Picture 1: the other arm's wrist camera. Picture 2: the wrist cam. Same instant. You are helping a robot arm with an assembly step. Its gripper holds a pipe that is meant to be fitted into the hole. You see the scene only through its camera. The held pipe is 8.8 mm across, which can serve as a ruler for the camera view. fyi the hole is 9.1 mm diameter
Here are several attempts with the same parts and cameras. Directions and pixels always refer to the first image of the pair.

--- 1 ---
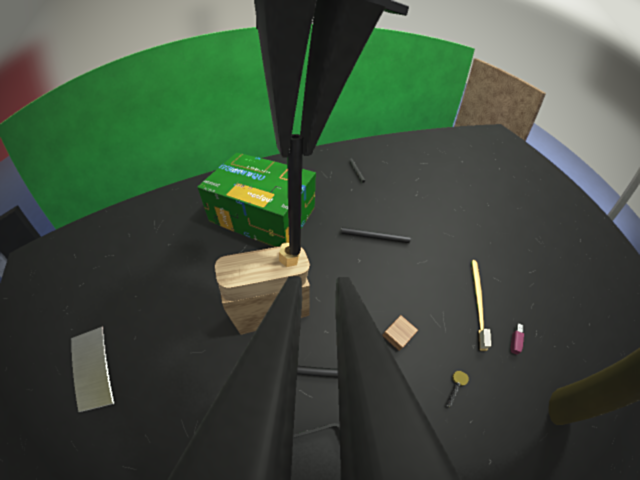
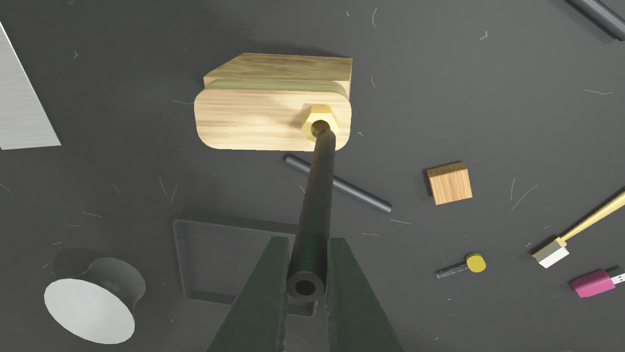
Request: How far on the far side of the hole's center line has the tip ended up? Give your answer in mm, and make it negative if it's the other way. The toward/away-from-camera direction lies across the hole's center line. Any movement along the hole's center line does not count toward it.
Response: -2.3
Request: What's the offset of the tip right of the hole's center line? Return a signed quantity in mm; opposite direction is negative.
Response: 4.0
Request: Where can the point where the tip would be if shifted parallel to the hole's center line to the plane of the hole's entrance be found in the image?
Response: [294, 253]
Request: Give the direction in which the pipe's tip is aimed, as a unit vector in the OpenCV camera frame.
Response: [-0.07, 0.71, 0.70]

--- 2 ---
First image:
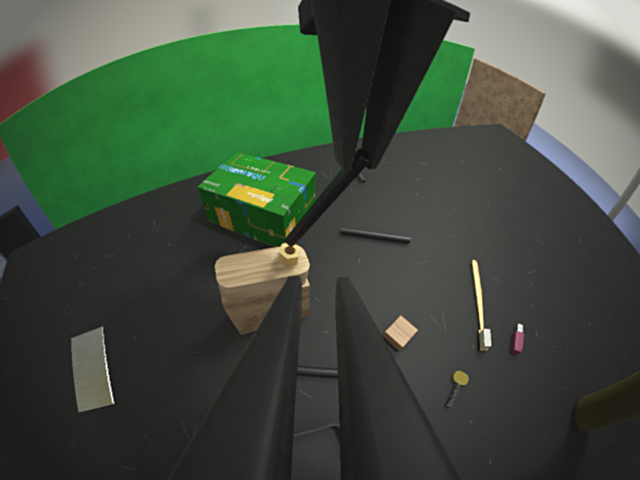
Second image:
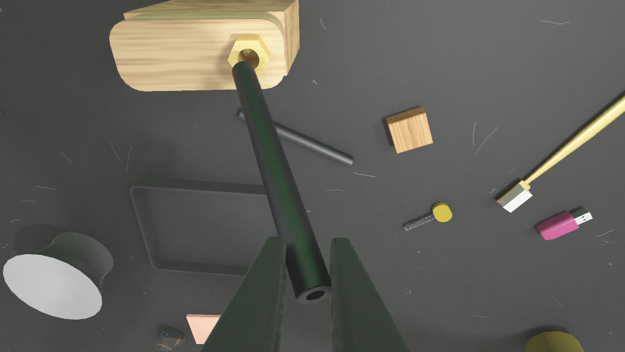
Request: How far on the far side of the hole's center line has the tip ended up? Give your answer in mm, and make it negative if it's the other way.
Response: -1.6
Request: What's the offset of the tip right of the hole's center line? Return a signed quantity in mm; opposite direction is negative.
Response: -0.3
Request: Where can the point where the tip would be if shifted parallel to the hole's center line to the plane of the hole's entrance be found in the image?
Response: [289, 251]
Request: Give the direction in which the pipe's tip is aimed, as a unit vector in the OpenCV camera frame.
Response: [-0.47, 0.48, 0.74]
